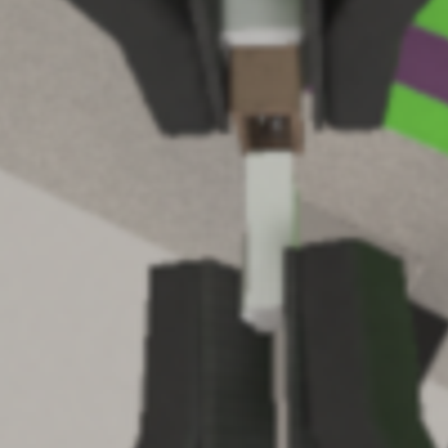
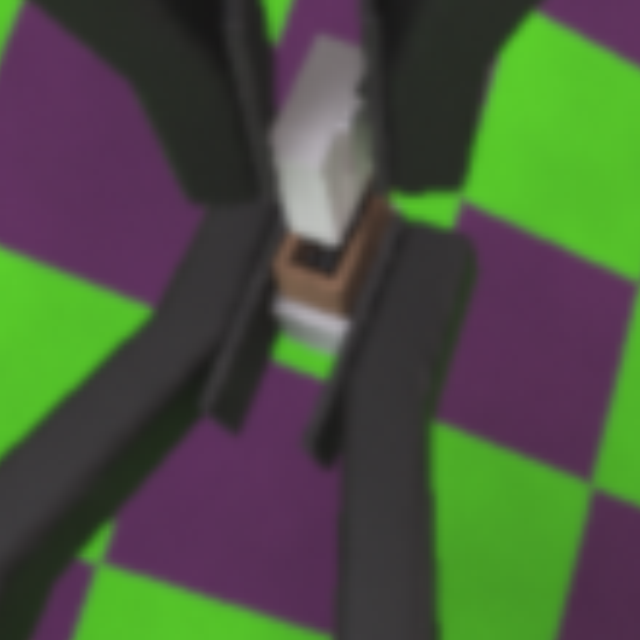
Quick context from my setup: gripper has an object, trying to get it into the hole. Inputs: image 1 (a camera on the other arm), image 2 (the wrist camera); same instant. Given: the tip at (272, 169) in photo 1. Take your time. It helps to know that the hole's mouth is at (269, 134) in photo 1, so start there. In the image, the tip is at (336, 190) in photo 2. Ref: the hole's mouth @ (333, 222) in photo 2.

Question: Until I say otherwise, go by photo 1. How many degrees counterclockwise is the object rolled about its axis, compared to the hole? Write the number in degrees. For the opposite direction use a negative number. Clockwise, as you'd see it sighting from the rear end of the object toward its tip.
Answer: 1
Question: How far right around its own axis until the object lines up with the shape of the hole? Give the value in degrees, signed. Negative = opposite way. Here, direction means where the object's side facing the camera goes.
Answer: 1
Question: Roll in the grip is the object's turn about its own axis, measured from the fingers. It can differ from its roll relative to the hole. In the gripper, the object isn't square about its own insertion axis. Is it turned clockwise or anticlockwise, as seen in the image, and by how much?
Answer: clockwise, 24°
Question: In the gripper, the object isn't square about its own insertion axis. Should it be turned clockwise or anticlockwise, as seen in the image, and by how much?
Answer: anticlockwise, 24°
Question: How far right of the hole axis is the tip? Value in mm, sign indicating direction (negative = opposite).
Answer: 0.3
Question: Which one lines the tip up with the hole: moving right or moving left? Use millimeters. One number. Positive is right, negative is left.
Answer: -0.3
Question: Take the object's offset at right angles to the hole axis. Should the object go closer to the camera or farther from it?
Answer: Closer
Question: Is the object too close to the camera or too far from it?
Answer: Too far
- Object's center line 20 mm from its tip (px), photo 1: (275, 298)
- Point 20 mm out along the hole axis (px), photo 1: (272, 263)
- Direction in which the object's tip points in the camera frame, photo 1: [-0.04, -0.97, 0.25]
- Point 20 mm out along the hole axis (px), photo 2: (318, 150)
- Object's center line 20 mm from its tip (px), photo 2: (321, 113)
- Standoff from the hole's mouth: 4.6 mm
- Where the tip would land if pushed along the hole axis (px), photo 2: (339, 205)
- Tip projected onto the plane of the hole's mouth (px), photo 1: (271, 140)
